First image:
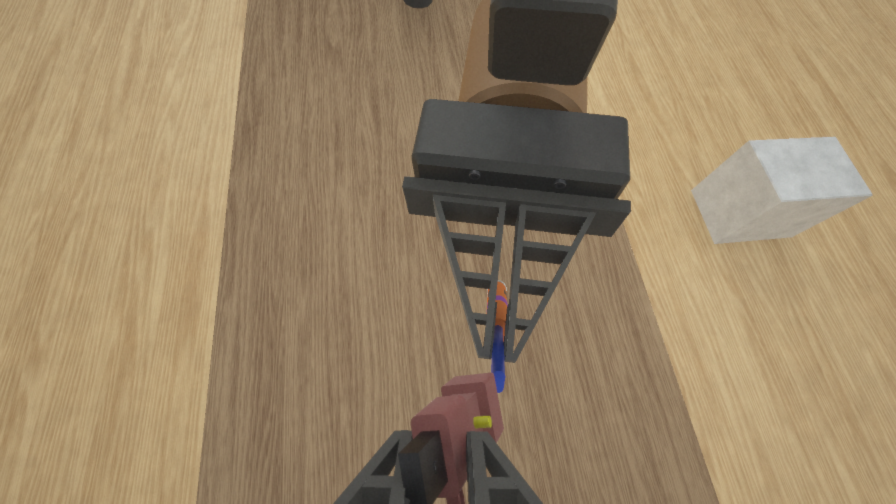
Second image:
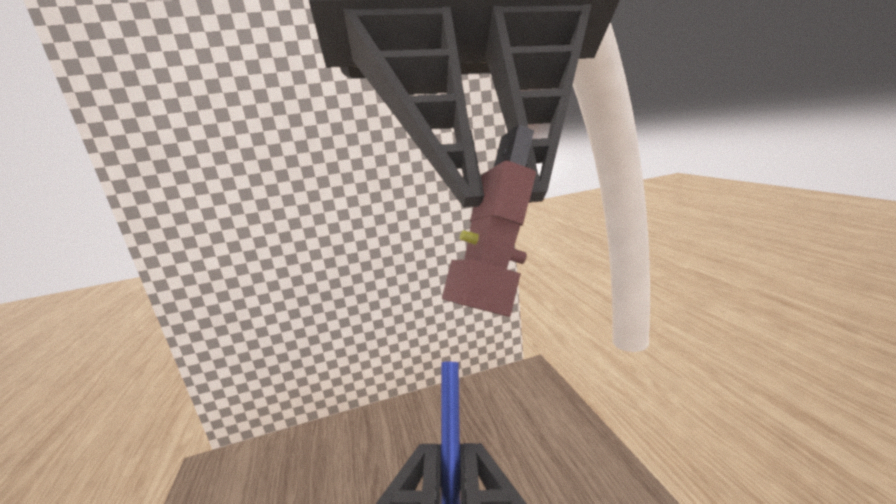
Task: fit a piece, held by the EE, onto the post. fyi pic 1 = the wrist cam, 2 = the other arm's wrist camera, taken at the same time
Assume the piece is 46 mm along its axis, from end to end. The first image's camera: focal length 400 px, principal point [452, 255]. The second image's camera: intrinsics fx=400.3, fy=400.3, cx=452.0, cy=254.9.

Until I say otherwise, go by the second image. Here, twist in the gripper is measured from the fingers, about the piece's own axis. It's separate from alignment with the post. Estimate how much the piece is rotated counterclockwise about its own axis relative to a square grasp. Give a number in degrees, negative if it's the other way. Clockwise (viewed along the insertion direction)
12
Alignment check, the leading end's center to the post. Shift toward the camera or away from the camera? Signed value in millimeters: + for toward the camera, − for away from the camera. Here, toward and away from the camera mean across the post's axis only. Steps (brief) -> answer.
The second image: leading end at [473, 307], post at [450, 362]
The first image: leading end at [478, 403], post at [498, 382]
Let g be the gap along the axis, d the offset away from the second image's camera, and s the offset to the right in the second image
s ≈ 6.0 mm
In the second image it looks 13.2 mm out along the axis: 1.0 g - 0.06 d = 13.2
In the first image it looks 6.0 mm out along the axis: 0.51 g + 0.85 d - 0.15 s = 6.0
Solving: g = 13.2 mm, d = 0.2 mm
Answer: 0.2
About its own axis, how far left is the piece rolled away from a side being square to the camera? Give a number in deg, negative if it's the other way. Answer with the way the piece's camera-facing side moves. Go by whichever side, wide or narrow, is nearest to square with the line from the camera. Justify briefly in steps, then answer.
Across its leading end, its midline runs from [449, 301] to [497, 313]
Square to the camera, that would run from [448, 301] to [499, 314]
So it's rolled about 22° right
Answer: -22
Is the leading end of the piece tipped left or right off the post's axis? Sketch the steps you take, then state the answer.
Leading end at [473, 307]
30 mm back along its center line: [502, 192]
If it were straight, that would be at [471, 198]
The difference has a component of 29.5 px right
At about 3.8 px/mm, that's 29.5 / 3.8 = 7.8 mm
Its rear end leans asin(7.8 / 30) = 15° that way, so its leading end points left
Answer: Left
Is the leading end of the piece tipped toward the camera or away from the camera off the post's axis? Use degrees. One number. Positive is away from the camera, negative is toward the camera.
13
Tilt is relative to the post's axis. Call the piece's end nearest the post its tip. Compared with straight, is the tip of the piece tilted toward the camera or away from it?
The tip is tilted 13° away from the camera.
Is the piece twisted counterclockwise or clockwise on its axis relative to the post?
Counterclockwise
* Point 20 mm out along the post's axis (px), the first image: [498, 420]
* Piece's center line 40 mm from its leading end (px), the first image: [425, 466]
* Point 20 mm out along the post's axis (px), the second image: [449, 281]
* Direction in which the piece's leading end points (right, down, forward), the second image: [-0.25, 0.96, -0.10]
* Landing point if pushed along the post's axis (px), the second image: [475, 362]
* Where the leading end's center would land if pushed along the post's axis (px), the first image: [479, 379]
